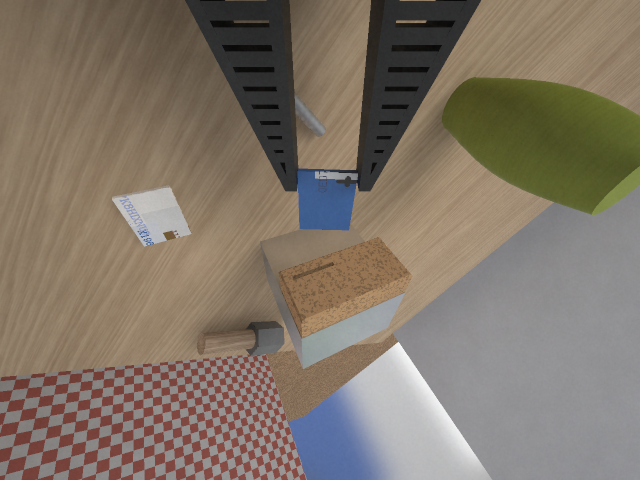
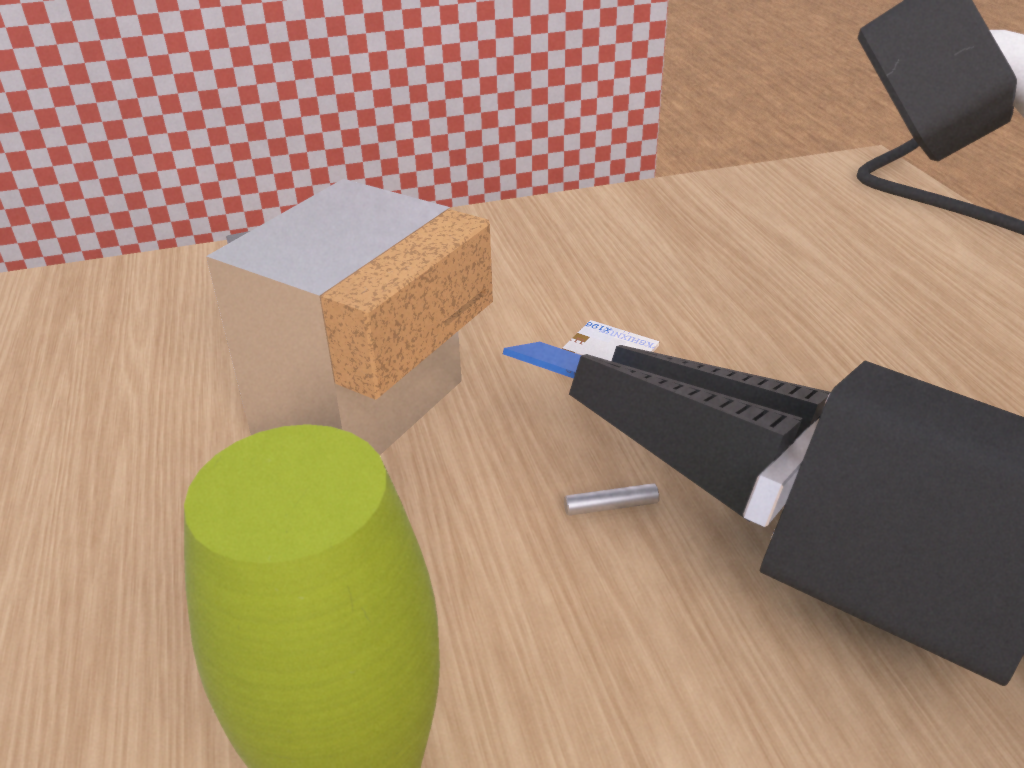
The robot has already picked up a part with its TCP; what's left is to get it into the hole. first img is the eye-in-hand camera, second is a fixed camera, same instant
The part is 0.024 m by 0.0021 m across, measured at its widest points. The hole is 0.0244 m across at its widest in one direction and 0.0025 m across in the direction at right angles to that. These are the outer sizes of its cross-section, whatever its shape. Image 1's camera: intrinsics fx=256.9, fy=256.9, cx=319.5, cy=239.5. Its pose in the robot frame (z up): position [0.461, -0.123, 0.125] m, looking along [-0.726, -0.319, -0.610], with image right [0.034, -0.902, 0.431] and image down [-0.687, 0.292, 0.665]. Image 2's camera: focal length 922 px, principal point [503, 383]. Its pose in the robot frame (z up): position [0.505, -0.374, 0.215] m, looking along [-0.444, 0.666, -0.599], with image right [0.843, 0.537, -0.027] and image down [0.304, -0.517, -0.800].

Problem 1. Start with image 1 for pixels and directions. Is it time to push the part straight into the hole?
Not yet. Roll the part 26° counterclockwise, as seen from its back end. Shift the part 4 mm left and 6 mm closer to the camera. Then push it straight in.
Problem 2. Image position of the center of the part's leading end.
[324, 228]
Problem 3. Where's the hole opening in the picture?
[313, 270]
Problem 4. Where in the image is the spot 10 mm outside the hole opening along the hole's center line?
[314, 259]
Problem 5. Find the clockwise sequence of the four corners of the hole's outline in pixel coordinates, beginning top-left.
[292, 276], [332, 261], [334, 265], [293, 280]
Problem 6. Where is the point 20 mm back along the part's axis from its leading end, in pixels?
[326, 195]
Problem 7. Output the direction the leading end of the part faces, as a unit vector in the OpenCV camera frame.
[-0.03, 0.69, 0.73]
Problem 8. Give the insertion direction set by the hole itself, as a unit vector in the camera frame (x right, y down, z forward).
[-0.03, 0.69, 0.73]
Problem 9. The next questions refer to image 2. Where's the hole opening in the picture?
[465, 307]
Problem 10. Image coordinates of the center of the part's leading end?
[521, 347]
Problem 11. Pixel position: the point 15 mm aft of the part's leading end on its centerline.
[561, 361]
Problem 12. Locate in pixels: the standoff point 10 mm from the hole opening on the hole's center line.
[490, 315]
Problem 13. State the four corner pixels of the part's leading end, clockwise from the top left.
[503, 347], [539, 341], [537, 347], [502, 354]
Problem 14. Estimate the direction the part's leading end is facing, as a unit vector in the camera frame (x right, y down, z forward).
[-0.84, -0.30, 0.44]
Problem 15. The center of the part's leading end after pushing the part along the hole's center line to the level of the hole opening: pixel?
[454, 325]
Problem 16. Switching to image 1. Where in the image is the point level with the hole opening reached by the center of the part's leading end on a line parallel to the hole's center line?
[322, 262]
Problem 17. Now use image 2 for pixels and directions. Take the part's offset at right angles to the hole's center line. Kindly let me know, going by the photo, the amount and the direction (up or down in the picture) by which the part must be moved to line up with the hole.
Up, 7 mm
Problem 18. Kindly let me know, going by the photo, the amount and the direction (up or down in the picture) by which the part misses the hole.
Down, 7 mm
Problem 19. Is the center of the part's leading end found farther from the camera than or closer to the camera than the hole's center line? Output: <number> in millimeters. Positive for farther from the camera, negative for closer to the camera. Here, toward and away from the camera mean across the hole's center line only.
-3
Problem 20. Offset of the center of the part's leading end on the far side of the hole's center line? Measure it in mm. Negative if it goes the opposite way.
-3
